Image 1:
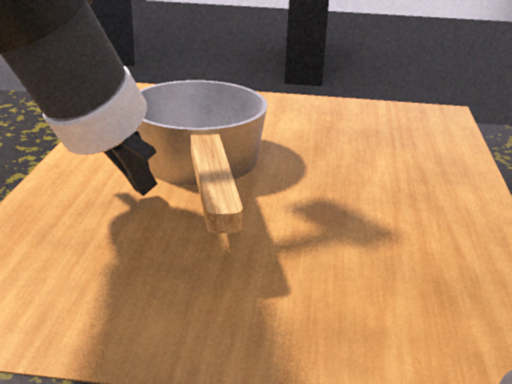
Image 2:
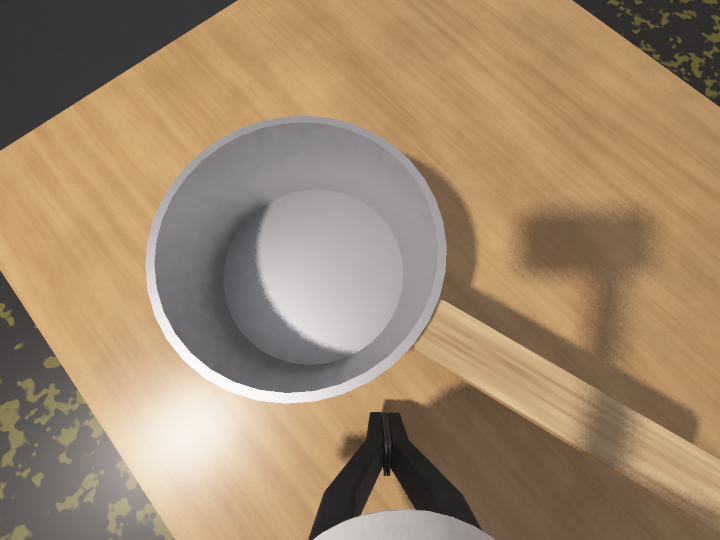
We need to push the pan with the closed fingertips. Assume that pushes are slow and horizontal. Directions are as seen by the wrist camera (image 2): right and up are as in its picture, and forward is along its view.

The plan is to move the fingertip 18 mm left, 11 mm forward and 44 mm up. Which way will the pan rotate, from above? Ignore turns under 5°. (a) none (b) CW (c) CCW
a

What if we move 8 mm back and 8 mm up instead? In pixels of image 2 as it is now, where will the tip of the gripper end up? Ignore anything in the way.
[385, 416]
